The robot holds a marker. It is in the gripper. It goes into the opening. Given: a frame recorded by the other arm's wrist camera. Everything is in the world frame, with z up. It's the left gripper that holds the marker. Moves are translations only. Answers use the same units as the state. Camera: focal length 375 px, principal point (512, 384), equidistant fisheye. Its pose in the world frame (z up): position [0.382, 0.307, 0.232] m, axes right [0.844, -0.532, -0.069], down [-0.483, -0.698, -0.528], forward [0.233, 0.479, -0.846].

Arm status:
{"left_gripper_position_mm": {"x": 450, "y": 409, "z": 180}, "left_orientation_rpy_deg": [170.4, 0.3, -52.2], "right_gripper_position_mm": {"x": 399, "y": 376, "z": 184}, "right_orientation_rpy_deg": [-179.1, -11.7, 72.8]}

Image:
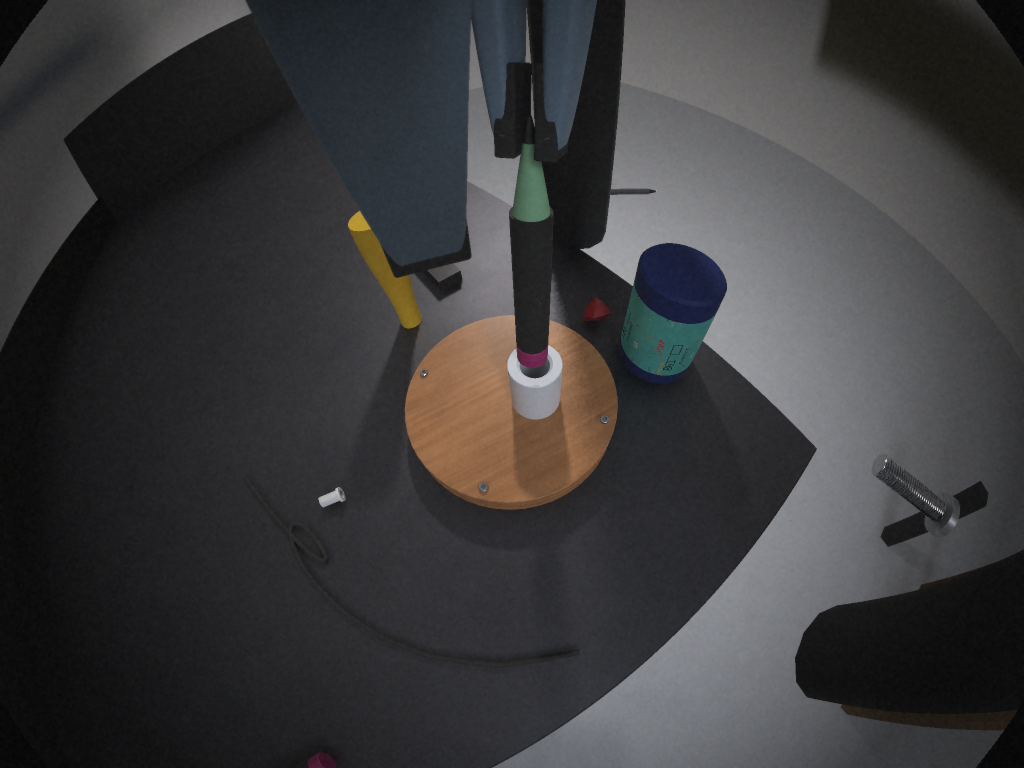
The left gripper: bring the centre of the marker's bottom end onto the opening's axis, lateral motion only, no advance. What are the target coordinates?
{"x": 453, "y": 412, "z": 180}
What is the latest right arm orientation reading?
[-179.1, -11.7, 72.8]
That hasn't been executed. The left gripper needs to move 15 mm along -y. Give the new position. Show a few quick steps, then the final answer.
Now at {"x": 450, "y": 409, "z": 180}
Move by {"x": 0, "y": -15, "z": 0}
x: 450 + 0 = 450
y: 409 - 15 = 394
z: 180 + 0 = 180
=> {"x": 450, "y": 394, "z": 180}
